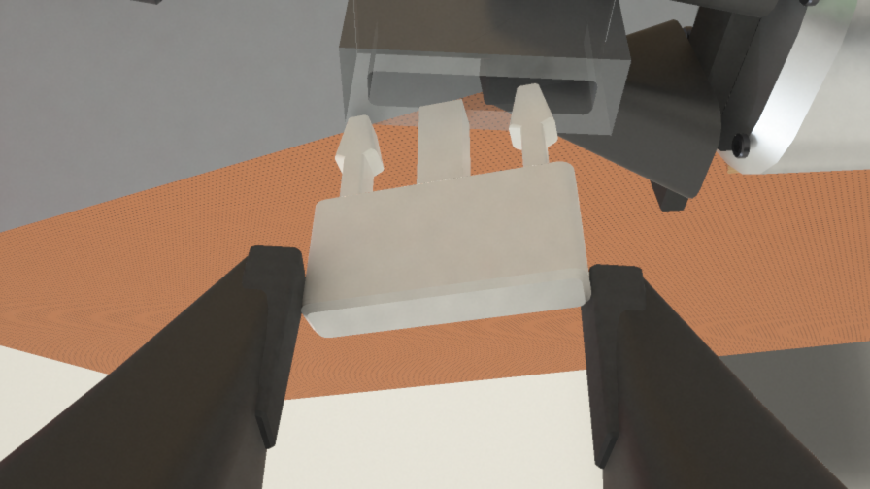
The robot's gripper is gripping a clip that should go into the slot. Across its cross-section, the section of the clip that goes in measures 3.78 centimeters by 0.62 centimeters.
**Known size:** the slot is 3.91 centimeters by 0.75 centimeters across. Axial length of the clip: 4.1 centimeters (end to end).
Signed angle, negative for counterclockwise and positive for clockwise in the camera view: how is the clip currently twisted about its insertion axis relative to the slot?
-15°
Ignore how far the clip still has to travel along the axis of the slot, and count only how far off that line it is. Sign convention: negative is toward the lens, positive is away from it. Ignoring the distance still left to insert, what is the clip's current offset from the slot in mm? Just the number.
4
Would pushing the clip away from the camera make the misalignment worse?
Yes
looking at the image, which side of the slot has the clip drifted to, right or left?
left
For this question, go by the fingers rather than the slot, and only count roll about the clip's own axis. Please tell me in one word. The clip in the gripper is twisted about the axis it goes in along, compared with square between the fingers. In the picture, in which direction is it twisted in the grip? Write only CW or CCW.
CCW
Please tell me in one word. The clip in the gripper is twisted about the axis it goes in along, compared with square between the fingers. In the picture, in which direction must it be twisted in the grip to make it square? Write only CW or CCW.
CW
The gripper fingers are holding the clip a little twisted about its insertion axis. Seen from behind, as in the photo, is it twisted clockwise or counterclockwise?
Counterclockwise
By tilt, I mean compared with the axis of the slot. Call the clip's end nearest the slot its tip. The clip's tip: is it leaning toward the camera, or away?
toward
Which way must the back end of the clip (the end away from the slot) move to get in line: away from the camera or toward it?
Toward it
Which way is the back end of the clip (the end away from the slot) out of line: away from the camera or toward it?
Away from the camera
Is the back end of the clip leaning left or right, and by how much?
Right, 2°
